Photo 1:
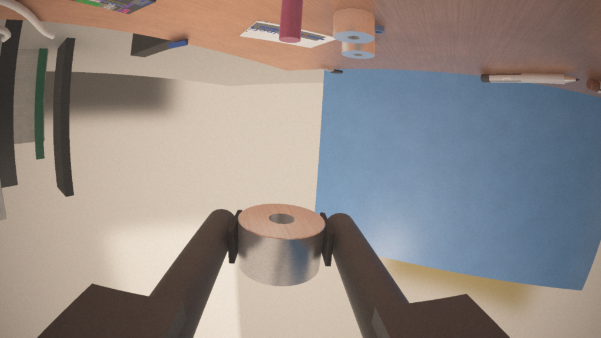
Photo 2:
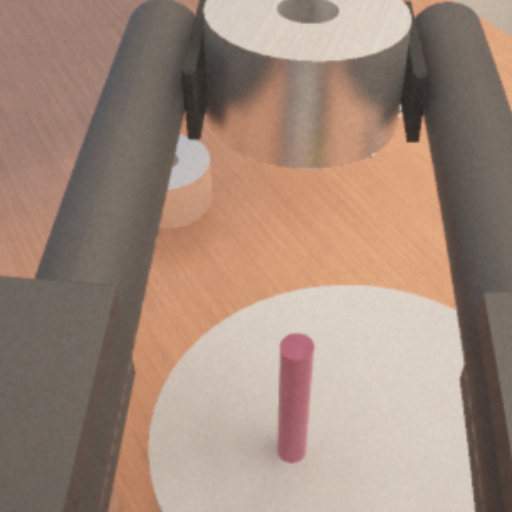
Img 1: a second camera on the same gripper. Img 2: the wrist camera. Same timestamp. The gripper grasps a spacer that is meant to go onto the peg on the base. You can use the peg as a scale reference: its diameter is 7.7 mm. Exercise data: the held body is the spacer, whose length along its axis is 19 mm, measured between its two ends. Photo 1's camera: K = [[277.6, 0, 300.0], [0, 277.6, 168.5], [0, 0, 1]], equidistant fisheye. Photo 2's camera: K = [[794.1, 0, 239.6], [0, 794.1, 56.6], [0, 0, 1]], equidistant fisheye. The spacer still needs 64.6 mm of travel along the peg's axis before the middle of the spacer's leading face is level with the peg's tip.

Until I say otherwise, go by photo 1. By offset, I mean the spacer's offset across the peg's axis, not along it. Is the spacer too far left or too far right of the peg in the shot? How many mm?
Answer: Right, 0.6 mm

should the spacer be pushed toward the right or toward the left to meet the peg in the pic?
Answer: toward the left

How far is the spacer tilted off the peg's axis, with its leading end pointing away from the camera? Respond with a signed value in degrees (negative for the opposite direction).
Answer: -2

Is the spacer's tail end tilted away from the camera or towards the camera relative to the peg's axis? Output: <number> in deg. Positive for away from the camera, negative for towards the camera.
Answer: 2
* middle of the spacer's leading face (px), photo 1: [281, 218]
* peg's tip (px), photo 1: [289, 40]
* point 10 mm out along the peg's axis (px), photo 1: [287, 67]
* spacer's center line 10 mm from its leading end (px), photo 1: [280, 242]
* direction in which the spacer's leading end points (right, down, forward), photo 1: [0.09, -0.97, -0.22]
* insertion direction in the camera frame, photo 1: [0.06, -0.98, -0.18]
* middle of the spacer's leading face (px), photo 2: [302, 111]
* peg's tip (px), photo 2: [297, 346]
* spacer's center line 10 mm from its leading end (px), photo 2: [305, 59]
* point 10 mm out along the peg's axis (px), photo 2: [298, 318]
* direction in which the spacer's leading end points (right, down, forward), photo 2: [-0.01, 0.87, 0.49]
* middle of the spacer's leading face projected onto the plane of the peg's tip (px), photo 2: [294, 348]
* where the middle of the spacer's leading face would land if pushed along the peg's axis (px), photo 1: [291, 39]

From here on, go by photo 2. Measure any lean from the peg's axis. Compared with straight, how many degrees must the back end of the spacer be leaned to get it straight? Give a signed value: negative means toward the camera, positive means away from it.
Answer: -2°

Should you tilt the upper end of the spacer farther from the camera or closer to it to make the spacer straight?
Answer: closer
